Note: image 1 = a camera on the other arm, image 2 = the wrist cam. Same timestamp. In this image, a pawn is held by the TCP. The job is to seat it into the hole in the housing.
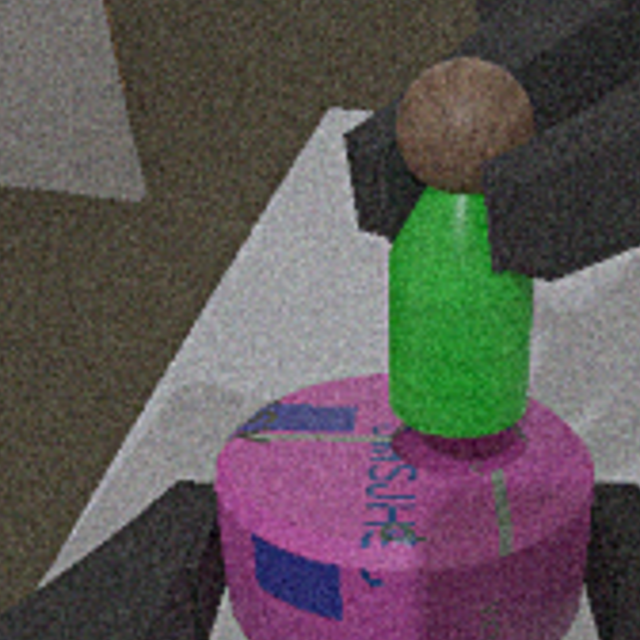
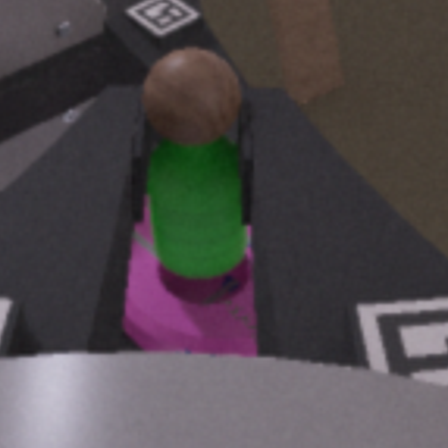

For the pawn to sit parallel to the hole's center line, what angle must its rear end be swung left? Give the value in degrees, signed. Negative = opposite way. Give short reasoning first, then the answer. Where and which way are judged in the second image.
Leading end at (200, 244)
30 mm back along its center line: (194, 132)
If it were straight, that would be at (201, 135)
The difference has a component of 7.3 px left
At about 5.68 px/mm, that's 7.3 / 5.68 = 1.3 mm
Its rear end leans asin(1.3 / 30) = 2° that way, so its leading end points right
Final answer: -2
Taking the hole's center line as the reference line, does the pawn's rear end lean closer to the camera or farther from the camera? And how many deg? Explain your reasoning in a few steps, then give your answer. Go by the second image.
Leading end at (200, 244)
30 mm back along its center line: (194, 132)
If it were straight, that would be at (201, 135)
The difference has a component of 3.6 px farther from the camera
At about 3.74 px/mm, that's 3.6 / 3.74 = 1.0 mm
Its rear end leans asin(1.0 / 30) = 2° that way, so its leading end points closer to the camera
Final answer: 2° farther
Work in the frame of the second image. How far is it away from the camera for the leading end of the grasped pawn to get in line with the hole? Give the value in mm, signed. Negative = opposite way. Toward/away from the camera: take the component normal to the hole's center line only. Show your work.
The second image: leading end at (200, 244), hole at (204, 268)
The first image: leading end at (457, 403), hole at (458, 440)
Let g be the gap along the axis, d the offset away from the second image's camera, and s the offset to the right in the second image
s ≈ -0.7 mm
In the second image it looks 5.0 mm out along the axis: 0.62 g + 0.79 d = 5.0
In the first image it looks 5.0 mm out along the axis: 0.88 g - 0.37 d + 0.31 s = 5.0
Solving: g = 6.5 mm, d = 1.3 mm
Final answer: -1.3
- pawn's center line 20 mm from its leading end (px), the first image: (462, 266)
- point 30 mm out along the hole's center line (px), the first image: (462, 233)
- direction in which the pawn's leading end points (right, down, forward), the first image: [-0.01, 0.95, 0.31]
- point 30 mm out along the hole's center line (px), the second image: (205, 166)
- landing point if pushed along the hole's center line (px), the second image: (200, 263)
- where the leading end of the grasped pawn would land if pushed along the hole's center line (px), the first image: (457, 445)
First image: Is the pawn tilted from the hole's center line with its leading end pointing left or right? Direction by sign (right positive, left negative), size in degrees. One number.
-1
